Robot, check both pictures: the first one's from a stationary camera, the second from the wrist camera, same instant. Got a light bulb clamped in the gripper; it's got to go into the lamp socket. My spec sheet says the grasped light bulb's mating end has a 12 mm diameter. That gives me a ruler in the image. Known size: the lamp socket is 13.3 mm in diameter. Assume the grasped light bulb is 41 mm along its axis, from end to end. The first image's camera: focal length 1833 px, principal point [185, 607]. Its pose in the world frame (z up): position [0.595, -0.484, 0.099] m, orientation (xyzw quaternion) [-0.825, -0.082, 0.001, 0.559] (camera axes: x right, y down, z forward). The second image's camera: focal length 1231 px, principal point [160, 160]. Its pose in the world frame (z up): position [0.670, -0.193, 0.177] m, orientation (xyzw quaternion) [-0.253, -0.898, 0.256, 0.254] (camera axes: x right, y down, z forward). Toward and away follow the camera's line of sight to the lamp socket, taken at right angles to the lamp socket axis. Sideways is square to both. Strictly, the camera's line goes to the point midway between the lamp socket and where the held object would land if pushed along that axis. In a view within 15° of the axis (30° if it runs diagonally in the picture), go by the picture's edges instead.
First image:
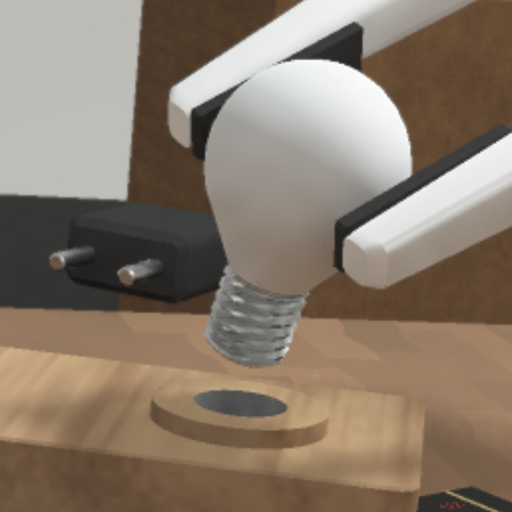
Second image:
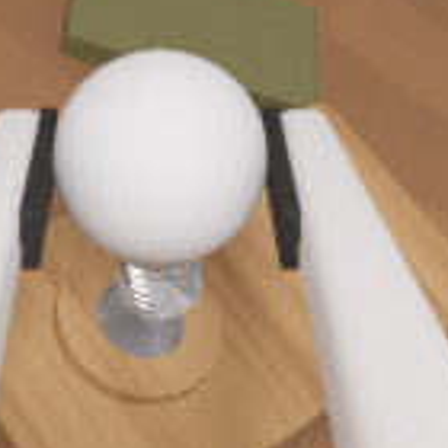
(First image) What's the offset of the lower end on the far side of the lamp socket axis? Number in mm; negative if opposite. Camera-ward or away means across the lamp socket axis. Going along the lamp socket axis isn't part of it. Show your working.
The first image: lower end at [243, 345], lamp socket at [240, 403]
The second image: lower end at [160, 286], lamp socket at [141, 318]
Let g be the gap along the axis, d the offset away from the first image's camera, and s the offset to the right in the first image
s ≈ -0.4 mm
In the first image it looks 7.9 mm out along the axis: 0.96 g + 0.27 d = 7.9
In the second image it looks -0.1 mm across the axis (right is positive): 0.94 d - 0.34 s = -0.1
Solving: g = 8.3 mm, d = -0.3 mm
Final answer: -0.3

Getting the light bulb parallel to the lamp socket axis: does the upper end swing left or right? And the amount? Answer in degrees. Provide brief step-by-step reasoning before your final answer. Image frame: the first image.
Lower end at [243, 345]
30 mm back along its center line: [313, 149]
If it were straight, that would be at [267, 123]
The difference has a component of 48.2 px right
At about 7.7 px/mm, that's 48.2 / 7.7 = 6.3 mm
Its upper end leans asin(6.3 / 30) = 12° that way, so its lower end points left
Final answer: Left, 12°

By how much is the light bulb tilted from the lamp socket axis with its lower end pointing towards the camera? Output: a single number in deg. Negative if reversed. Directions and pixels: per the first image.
-15

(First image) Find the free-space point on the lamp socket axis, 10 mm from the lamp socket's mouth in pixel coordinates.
[247, 333]

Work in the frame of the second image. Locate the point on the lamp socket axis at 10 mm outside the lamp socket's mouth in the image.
[163, 282]

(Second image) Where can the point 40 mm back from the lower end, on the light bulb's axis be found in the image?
[160, 87]

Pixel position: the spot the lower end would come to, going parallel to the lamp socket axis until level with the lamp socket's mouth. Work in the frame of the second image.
[141, 315]

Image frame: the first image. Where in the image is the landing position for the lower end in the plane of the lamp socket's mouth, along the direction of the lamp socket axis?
[237, 403]
